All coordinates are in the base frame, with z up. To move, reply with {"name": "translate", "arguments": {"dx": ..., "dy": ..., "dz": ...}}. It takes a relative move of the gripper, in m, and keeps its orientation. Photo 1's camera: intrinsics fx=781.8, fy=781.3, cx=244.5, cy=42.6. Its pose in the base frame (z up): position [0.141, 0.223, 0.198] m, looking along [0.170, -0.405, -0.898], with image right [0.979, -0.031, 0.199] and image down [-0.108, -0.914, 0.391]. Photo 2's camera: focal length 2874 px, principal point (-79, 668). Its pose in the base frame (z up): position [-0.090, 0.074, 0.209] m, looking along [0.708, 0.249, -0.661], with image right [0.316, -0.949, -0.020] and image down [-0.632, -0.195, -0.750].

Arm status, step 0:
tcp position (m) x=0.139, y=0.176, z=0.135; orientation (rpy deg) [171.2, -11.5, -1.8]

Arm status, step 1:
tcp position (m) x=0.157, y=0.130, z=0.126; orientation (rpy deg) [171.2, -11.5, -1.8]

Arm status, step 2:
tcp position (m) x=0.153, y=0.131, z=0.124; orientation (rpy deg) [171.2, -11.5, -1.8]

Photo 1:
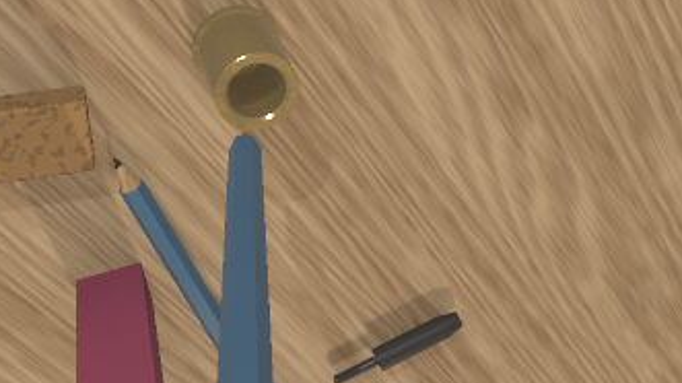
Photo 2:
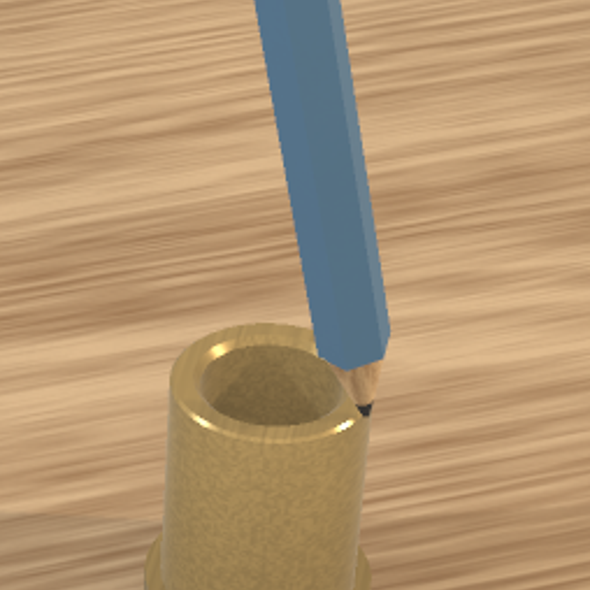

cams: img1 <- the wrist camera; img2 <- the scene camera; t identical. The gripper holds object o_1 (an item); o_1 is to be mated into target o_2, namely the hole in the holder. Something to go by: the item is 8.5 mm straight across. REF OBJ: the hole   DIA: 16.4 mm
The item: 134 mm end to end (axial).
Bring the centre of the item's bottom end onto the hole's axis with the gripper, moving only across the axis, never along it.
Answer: {"name": "translate", "arguments": {"dx": 0.004, "dy": 0.012, "dz": 0.000}}
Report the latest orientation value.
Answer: [171.2, -11.5, -1.8]
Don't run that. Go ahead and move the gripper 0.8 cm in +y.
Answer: {"name": "translate", "arguments": {"dx": 0.000, "dy": 0.008, "dz": 0.000}}
